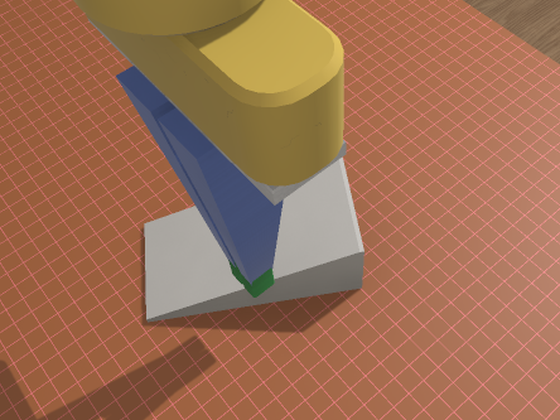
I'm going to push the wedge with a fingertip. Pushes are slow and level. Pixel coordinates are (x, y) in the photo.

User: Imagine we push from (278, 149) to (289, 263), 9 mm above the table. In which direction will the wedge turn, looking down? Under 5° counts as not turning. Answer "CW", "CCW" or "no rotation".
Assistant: CW
